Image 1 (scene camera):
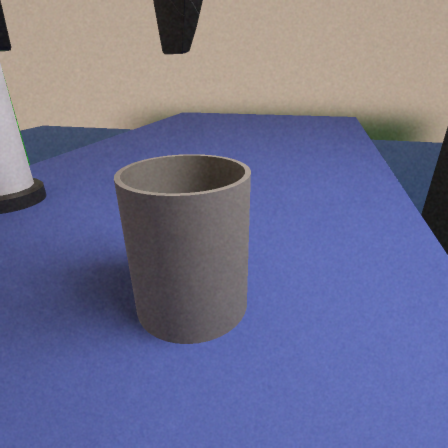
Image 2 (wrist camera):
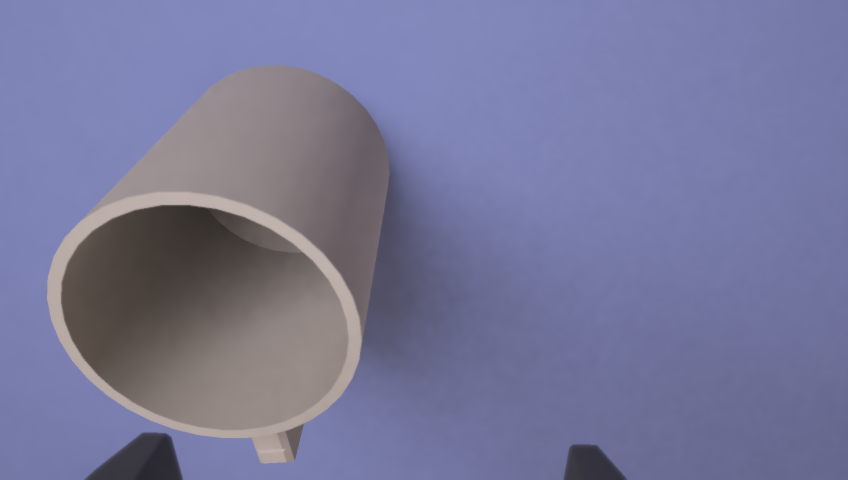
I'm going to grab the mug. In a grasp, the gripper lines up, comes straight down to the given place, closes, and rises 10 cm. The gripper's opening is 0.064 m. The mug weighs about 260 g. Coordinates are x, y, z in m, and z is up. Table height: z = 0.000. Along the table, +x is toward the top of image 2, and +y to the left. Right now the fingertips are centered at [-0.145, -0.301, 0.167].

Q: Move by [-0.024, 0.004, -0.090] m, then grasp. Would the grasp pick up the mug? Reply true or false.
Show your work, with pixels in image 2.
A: Open fingertips: [284, 274] and [495, 279]
Their height above the table: 0.076 m
Way in: clear.
The fingers overlap it by 0.027 m from their tips.
Width at the pads: 0.006 m
Once gripped, the pads press on it head-on.
Weight: about 260 g
Center of mass: [264, 236], 0.039 m horizontally from the middle of where it's gripped
The pads can hold that.
Answer: true

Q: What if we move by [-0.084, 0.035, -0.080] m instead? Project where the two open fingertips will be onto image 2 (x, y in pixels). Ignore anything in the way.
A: [206, 434] and [395, 440]

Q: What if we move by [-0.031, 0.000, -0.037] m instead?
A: [257, 423] and [525, 431]

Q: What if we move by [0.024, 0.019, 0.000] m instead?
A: [16, 347] and [450, 358]

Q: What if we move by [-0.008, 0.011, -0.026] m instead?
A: [175, 386] and [485, 394]

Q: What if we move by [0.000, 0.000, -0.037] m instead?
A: [238, 322] and [537, 329]
